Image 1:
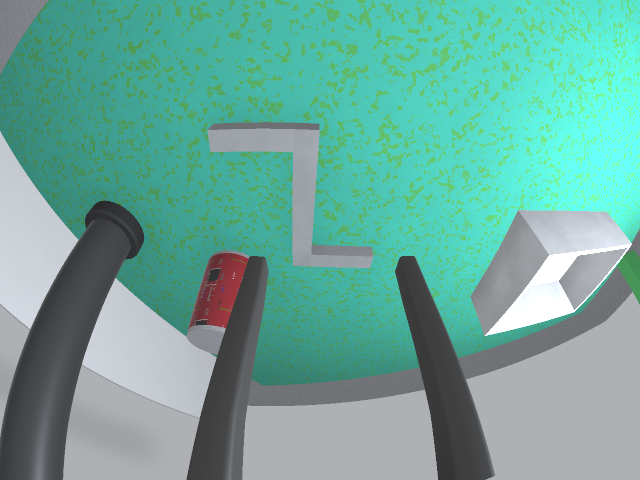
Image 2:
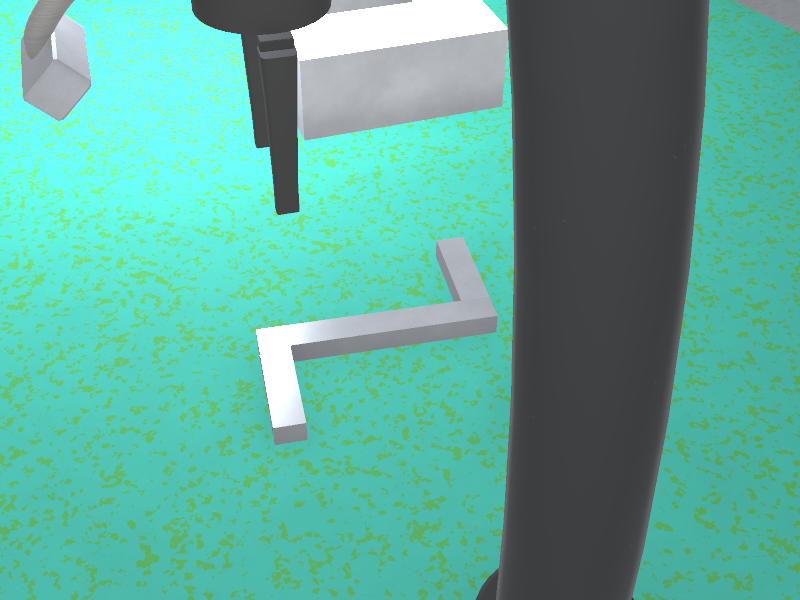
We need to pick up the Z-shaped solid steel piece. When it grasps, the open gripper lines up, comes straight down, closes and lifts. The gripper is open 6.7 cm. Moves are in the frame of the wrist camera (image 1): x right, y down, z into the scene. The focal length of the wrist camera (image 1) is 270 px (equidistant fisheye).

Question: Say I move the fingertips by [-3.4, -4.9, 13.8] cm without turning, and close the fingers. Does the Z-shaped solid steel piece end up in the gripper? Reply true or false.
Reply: true

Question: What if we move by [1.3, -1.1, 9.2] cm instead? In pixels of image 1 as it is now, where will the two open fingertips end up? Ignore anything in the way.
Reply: [303, 241] and [381, 241]

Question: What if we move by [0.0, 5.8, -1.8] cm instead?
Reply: [265, 385] and [399, 381]

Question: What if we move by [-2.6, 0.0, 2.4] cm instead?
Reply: [234, 261] and [344, 261]

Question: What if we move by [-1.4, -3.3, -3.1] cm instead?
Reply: [221, 190] and [385, 190]

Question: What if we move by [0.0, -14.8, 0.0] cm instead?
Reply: [278, 28] and [381, 32]

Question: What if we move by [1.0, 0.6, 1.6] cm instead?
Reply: [290, 273] and [405, 272]

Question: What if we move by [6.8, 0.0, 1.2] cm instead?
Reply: [393, 263] and [489, 260]

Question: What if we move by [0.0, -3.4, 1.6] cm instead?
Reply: [273, 202] and [389, 203]
